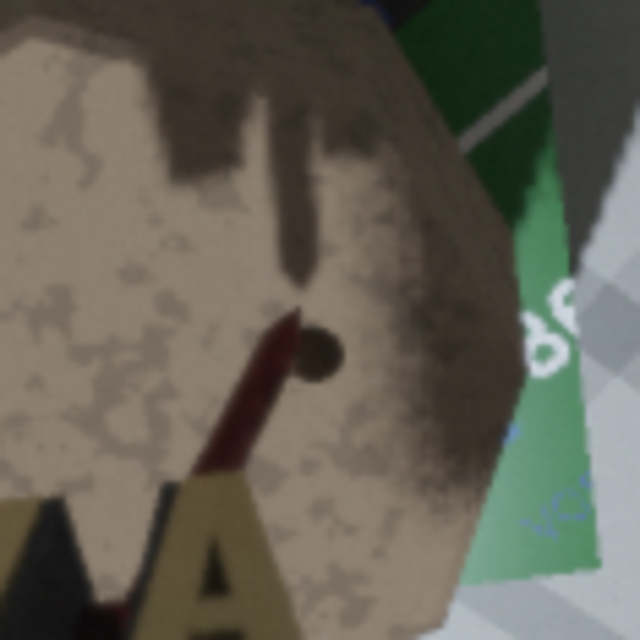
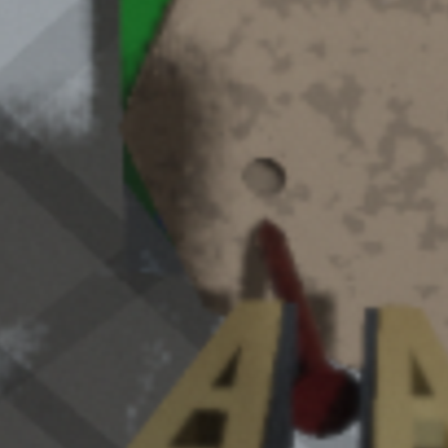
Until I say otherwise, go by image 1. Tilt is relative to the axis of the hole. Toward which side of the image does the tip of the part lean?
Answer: Right

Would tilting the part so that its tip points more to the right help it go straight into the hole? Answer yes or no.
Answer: no

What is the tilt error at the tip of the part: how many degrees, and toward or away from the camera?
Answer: 10° toward the camera

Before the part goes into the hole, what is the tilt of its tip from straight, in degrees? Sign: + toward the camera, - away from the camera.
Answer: +10°

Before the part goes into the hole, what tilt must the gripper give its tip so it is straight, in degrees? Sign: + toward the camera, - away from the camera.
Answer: -10°

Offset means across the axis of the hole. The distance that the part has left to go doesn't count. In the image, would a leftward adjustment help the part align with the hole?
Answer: No

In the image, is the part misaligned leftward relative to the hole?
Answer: Yes

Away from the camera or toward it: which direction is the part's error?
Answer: Toward the camera.

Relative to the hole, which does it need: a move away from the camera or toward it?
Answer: away

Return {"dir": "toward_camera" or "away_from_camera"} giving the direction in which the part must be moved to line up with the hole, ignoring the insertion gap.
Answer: {"dir": "away_from_camera"}
